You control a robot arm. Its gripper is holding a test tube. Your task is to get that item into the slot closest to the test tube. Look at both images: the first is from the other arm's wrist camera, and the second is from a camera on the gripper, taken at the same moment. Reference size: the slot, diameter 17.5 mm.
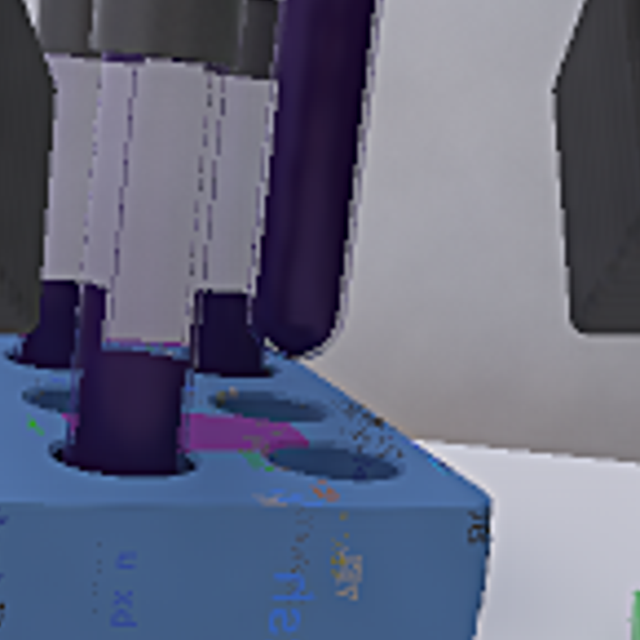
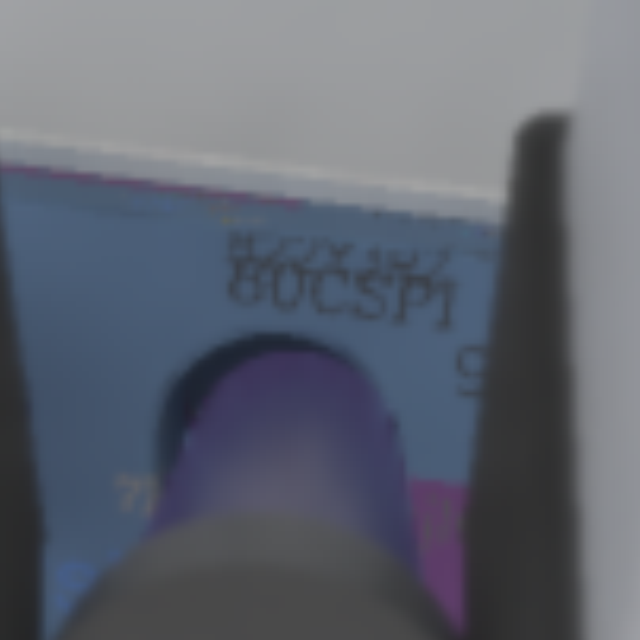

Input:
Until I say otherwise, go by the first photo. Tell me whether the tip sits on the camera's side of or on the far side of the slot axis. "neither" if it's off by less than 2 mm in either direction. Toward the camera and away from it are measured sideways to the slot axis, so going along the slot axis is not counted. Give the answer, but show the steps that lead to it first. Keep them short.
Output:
Tip at (290, 359), slot at (271, 406)
Gap along the axis ≈ 7.6 mm
Pushed straight in, it lands at (284, 409)
Its miss has a component of 1.7 px towards the camera
Scale that way ≈ 1.53 px/mm
Offset = 1.7 / 1.53 = 1.1 mm
Answer: neither
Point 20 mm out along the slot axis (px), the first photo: (286, 273)
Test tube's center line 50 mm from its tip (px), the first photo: (329, 17)
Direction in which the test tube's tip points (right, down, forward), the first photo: [-0.11, 0.99, 0.11]
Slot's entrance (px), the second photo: (272, 455)
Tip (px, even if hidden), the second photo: (296, 448)
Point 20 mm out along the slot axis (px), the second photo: (265, 490)
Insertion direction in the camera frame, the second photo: [0.03, -0.26, 0.97]
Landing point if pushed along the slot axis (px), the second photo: (297, 436)
